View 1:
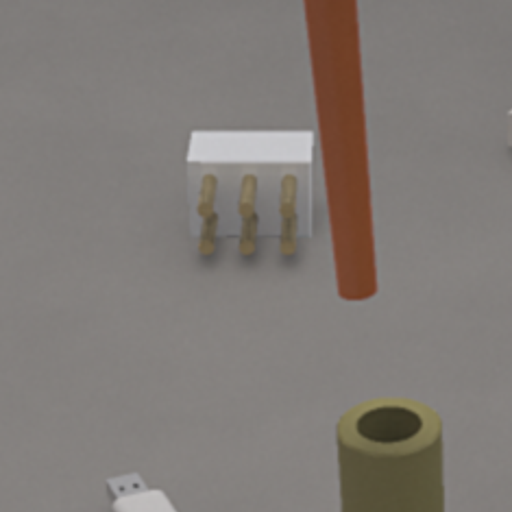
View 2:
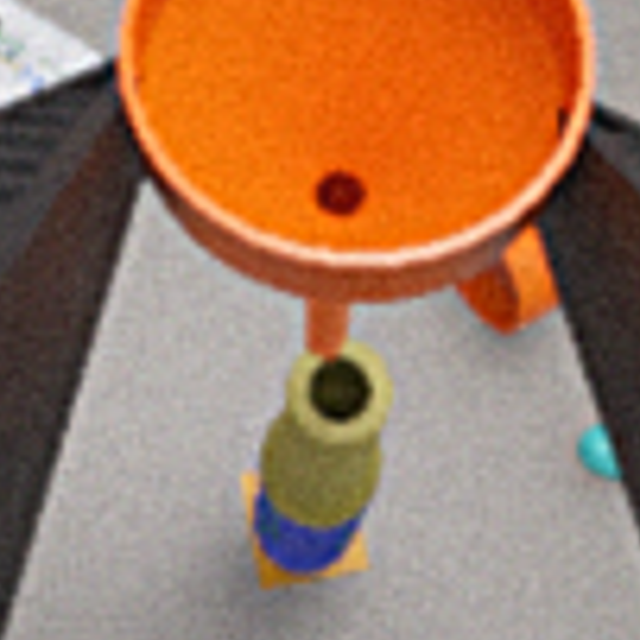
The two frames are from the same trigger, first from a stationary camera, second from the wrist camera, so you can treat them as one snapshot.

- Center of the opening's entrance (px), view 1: (389, 424)
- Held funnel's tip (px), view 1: (357, 290)
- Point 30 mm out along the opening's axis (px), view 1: (381, 246)
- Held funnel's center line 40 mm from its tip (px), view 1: (332, 21)
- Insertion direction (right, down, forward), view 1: [0.08, 0.79, 0.60]
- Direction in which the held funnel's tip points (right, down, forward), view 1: [0.11, 0.80, 0.59]
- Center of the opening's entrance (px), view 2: (339, 389)
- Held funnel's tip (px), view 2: (325, 338)
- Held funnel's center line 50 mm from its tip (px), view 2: (340, 192)
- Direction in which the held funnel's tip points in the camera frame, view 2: [0.00, 0.54, 0.84]
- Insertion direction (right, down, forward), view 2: [-0.03, 0.51, 0.86]
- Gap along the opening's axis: 24 mm
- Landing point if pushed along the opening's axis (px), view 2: (315, 381)
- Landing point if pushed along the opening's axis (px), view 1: (364, 428)
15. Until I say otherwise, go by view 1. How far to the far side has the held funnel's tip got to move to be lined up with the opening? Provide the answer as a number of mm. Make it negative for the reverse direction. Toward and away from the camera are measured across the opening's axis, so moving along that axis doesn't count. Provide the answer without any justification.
1
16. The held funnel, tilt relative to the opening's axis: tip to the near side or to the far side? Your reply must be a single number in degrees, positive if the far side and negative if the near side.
-1
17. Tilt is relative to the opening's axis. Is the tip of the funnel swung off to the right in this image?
Yes.
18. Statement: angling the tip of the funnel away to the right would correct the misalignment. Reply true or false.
false
